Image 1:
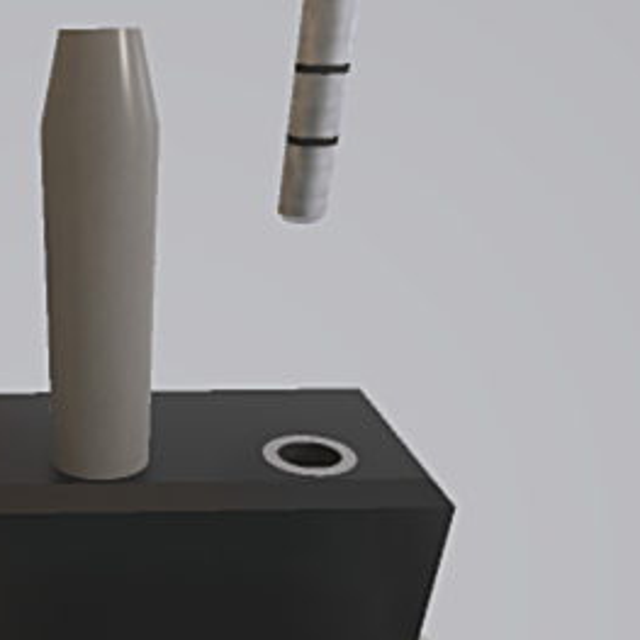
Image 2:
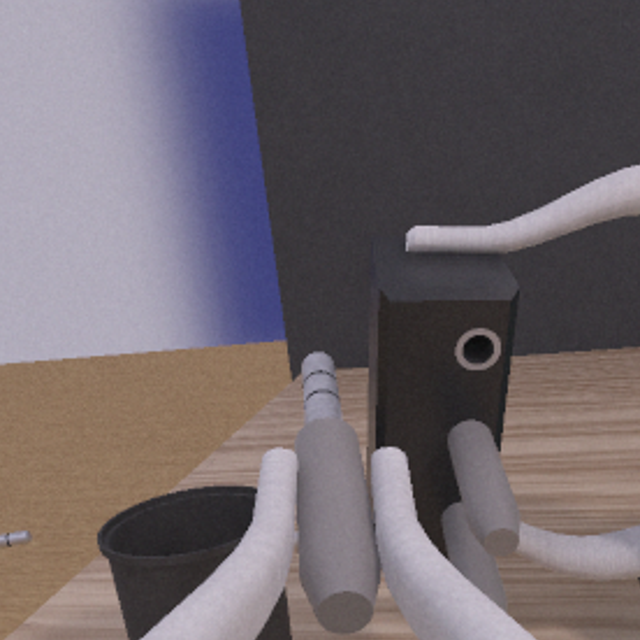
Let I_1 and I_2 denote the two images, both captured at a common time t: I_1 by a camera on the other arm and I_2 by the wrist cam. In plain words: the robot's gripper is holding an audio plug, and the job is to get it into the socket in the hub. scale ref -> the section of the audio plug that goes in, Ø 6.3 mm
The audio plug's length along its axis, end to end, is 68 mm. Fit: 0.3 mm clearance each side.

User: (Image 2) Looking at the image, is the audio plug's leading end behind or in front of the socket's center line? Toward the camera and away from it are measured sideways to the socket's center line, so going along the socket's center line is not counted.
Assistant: In front
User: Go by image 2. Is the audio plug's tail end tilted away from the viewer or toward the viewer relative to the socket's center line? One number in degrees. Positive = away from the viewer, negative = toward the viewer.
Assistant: 1
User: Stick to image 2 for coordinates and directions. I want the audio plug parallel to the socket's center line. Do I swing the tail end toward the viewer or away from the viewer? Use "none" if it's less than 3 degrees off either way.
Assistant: none
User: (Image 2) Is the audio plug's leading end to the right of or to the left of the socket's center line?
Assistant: Left
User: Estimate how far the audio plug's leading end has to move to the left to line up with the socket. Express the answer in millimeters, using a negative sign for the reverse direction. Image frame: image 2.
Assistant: -32.7
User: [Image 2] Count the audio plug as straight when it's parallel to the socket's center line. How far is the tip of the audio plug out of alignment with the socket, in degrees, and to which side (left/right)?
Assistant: 3 degrees, left
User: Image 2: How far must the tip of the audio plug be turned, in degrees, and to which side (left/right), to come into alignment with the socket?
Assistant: 3 degrees, right
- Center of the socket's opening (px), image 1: (309, 455)
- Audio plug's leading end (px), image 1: (300, 219)
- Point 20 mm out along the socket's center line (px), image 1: (339, 261)
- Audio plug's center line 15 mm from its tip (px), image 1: (319, 86)
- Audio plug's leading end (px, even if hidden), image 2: (317, 365)
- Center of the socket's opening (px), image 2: (478, 349)
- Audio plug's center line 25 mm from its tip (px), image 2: (325, 429)
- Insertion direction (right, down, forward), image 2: [-0.02, -0.51, 0.86]
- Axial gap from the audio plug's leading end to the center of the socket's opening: 17.5 mm
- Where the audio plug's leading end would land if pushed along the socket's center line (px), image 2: (318, 330)
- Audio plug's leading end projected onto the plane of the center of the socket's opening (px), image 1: (284, 350)
